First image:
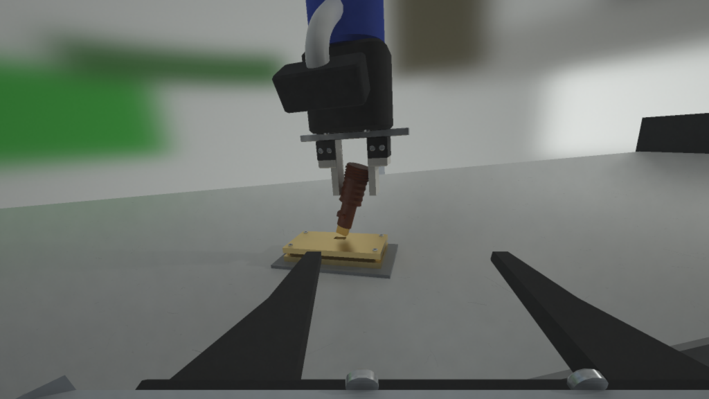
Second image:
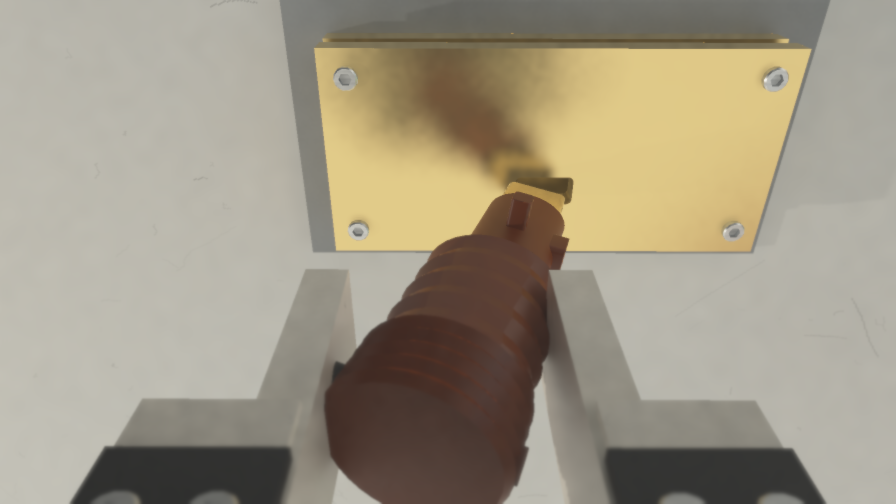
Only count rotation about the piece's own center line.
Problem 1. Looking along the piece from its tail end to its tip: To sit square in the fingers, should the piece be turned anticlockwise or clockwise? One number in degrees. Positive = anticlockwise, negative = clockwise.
8.3
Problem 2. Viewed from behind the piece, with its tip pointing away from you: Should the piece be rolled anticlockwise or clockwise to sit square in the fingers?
Anticlockwise
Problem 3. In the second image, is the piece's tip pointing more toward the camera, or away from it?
Away
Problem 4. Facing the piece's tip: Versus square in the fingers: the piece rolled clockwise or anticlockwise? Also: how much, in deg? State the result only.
8.3° anticlockwise
